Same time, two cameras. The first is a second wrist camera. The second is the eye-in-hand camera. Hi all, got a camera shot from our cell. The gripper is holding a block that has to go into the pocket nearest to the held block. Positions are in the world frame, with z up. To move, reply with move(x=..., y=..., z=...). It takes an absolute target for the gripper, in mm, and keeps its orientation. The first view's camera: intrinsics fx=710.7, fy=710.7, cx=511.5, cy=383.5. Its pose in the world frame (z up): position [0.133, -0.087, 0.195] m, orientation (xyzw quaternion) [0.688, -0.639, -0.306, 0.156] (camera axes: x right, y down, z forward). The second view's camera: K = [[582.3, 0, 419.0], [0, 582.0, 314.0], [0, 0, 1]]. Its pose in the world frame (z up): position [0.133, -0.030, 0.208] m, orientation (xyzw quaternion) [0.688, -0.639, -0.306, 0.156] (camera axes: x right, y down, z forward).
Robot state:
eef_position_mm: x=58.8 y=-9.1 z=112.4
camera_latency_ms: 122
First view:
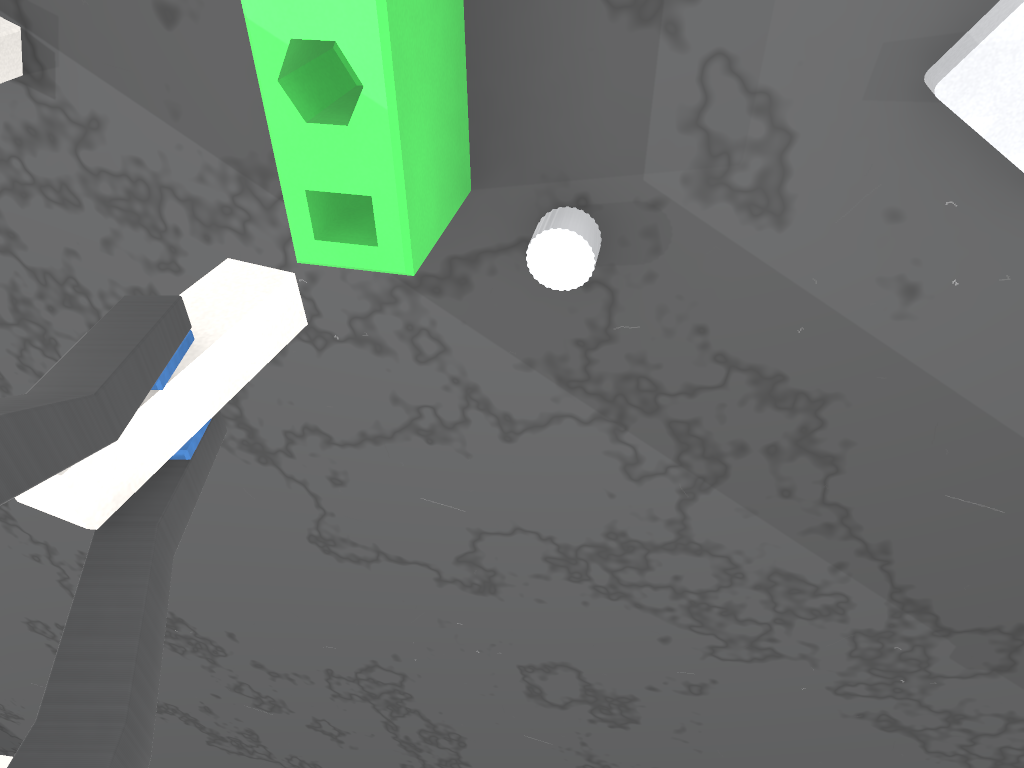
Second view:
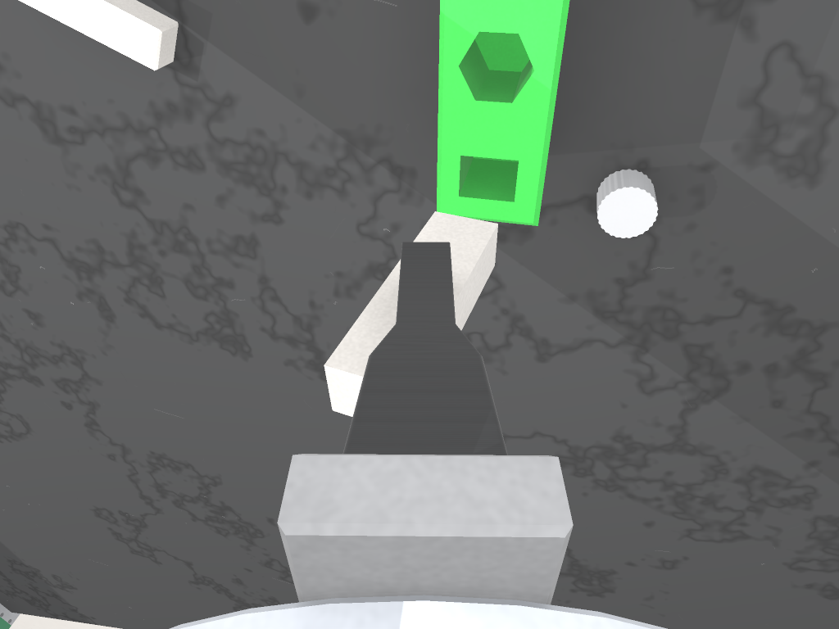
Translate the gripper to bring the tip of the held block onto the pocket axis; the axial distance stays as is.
move(x=58.7, y=-10.0, z=112.4)

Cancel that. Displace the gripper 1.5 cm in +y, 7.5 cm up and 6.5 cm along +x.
move(x=123.8, y=5.9, z=187.4)
